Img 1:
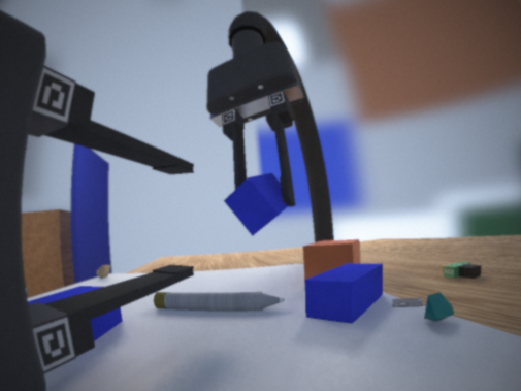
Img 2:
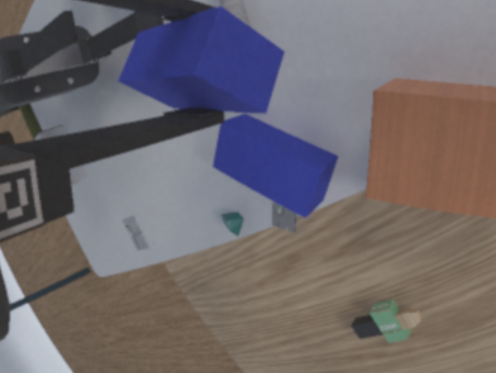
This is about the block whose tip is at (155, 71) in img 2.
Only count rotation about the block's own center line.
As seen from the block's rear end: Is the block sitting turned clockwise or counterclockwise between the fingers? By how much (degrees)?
Clockwise, 26°

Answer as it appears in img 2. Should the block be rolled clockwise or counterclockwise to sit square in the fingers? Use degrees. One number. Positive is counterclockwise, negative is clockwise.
26

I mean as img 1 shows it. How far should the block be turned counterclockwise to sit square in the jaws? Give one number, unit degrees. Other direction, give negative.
-26

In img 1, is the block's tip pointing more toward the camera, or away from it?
Toward

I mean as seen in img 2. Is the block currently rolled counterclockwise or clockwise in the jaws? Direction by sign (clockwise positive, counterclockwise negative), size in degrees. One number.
26

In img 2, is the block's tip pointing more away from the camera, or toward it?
Away
